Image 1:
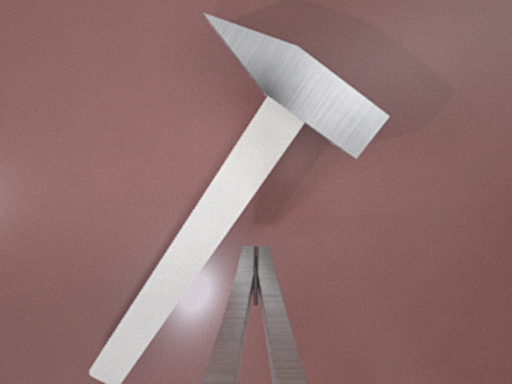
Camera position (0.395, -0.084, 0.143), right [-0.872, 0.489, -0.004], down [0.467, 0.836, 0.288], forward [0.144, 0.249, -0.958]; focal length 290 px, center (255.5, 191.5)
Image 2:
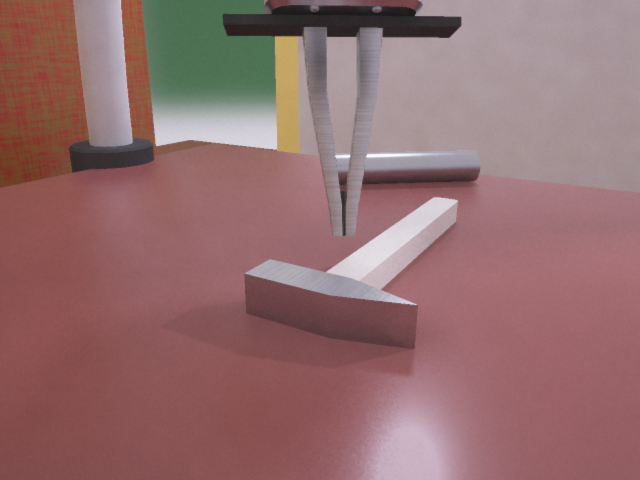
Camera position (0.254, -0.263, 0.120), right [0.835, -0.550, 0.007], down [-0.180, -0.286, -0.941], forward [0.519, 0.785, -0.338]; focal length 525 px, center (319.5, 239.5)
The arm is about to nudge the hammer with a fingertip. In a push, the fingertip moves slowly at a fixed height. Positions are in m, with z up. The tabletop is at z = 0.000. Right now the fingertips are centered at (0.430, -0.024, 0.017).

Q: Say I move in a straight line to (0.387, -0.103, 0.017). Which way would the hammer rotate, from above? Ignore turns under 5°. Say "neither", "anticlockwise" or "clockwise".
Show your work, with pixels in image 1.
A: The push goes from (256, 253) to (252, 49).
In image 1, it goes mostly up.
The center of mass is at (287, 117).
The push's line passes left of the center of mass.
Pushing up, left of the center of mass, turns it clockwise.
Answer: clockwise

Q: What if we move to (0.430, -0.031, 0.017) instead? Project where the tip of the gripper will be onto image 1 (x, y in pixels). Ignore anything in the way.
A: (248, 241)

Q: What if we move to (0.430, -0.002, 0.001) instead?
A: (275, 269)
